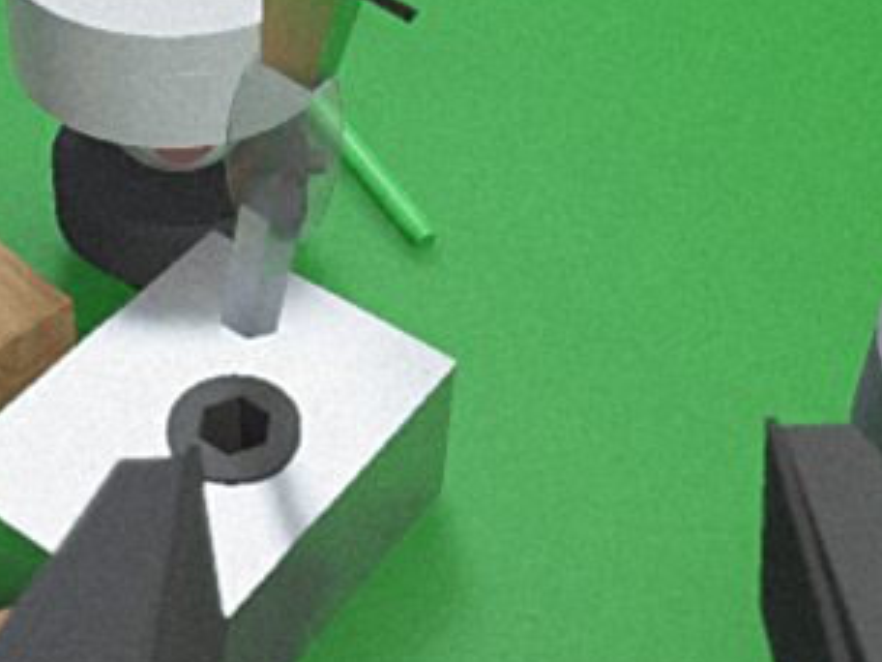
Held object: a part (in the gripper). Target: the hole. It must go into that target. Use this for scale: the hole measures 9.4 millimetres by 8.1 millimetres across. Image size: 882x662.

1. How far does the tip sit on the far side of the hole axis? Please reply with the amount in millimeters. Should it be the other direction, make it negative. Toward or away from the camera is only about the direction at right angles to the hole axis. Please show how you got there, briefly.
Tip at (250, 318), hole at (234, 424)
Gap along the axis ≈ 8.3 mm
Pushed straight in, it lands at (250, 364)
Its miss has a component of 59.9 px away from the camera
Scale that way ≈ 6.22 px/mm
Offset = 59.9 / 6.22 = 9.6 mm
=> 9.6
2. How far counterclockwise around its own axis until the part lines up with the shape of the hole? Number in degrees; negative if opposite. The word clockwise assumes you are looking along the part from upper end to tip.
0
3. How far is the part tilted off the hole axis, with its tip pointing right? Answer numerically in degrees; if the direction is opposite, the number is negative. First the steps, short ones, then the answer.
Tip at (250, 318)
30 mm back along its center line: (285, 133)
If it were straight, that would be at (250, 131)
The difference has a component of 34.8 px right
At about 8.92 px/mm, that's 34.8 / 8.92 = 3.9 mm
Its upper end leans asin(3.9 / 30) = 7° that way, so its tip points left
=> -7
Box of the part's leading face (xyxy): [221, 296, 279, 340]
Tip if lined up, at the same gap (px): (233, 378)
